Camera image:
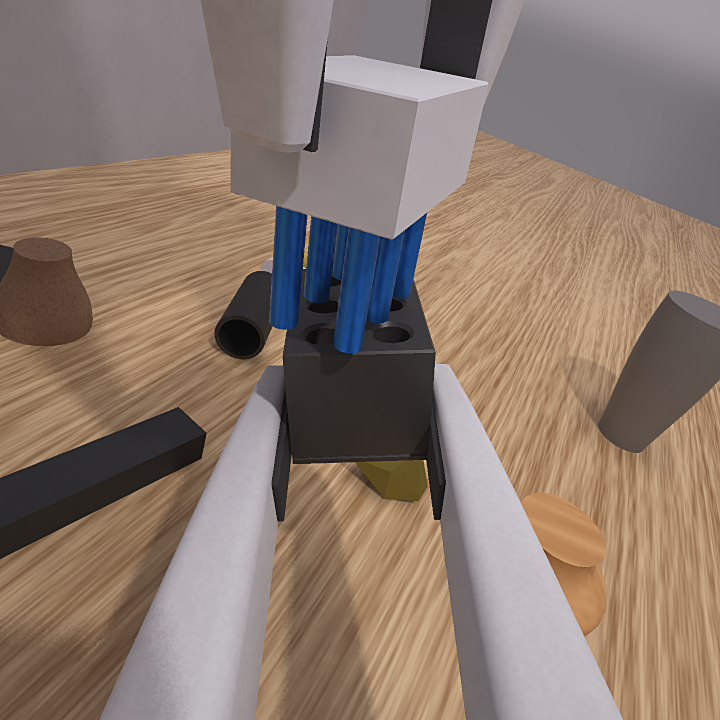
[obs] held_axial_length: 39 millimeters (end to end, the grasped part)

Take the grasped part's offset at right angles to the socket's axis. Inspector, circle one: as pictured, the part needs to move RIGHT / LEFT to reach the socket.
Right

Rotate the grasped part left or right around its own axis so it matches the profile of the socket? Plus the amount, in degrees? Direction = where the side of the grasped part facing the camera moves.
25.9 deg right

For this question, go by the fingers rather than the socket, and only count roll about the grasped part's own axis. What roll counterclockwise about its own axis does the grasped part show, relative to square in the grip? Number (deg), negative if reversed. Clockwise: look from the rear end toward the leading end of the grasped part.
11.8

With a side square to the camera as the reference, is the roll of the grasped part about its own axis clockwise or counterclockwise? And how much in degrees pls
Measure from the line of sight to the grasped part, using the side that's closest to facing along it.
21.3 deg clockwise

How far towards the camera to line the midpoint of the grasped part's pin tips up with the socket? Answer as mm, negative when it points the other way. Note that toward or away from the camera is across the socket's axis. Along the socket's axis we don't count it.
-8

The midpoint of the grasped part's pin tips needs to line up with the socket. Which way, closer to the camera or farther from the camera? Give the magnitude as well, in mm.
8 mm farther

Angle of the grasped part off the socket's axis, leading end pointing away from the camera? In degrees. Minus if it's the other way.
1.4

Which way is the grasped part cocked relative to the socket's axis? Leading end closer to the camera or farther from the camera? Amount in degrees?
1.4 deg farther

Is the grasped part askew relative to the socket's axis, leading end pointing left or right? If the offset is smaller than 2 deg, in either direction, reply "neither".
Left

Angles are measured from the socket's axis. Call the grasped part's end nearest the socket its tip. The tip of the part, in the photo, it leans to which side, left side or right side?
left
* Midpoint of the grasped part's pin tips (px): (345, 306)
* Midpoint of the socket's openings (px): (355, 303)
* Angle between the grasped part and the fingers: 1.4 deg
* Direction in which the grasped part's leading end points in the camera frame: [-0.14, 0.83, 0.54]
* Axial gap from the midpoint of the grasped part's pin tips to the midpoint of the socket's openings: 3 mm
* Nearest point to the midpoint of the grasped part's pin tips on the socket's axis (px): (355, 289)
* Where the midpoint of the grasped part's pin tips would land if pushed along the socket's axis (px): (345, 321)
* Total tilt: 8.6 deg
